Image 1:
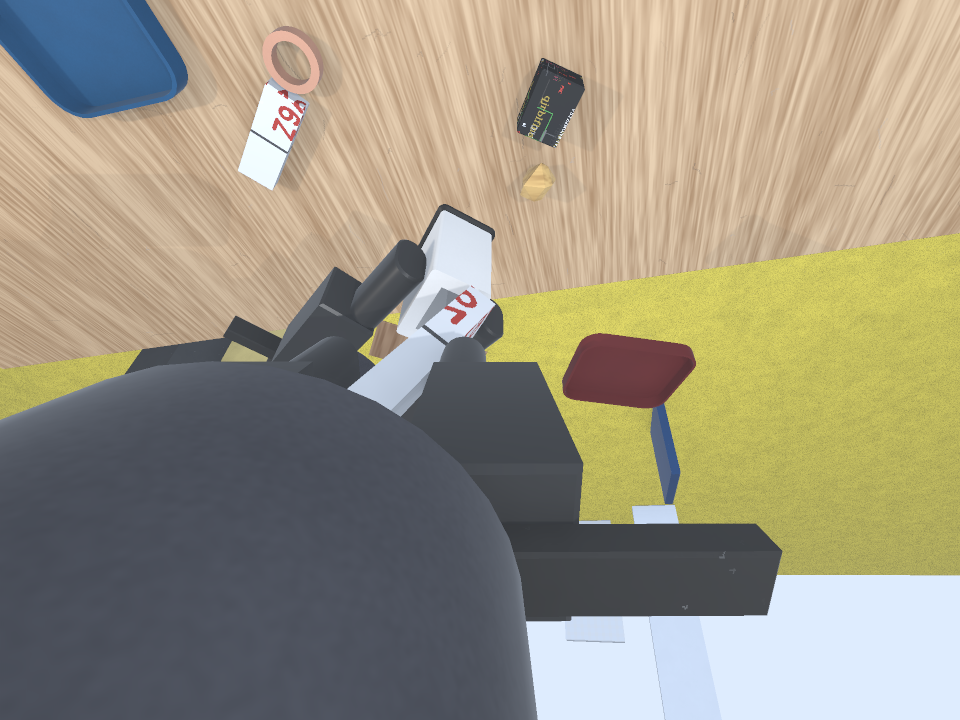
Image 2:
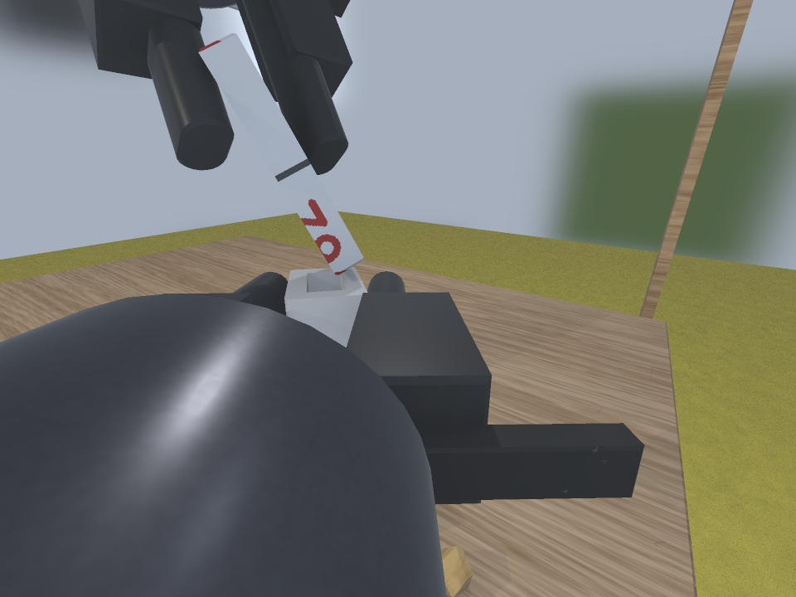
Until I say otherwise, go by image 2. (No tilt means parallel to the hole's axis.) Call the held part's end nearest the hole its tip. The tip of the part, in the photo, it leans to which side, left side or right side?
right
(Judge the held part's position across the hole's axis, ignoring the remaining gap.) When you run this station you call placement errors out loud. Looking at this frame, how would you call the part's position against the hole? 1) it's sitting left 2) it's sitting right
2
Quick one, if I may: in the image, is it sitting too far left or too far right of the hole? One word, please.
right
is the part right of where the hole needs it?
yes
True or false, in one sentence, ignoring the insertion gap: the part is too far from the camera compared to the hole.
True, it is too far from the camera.
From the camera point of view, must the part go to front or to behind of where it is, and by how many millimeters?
To front, 8.8 mm
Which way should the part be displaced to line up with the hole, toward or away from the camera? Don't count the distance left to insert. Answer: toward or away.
toward
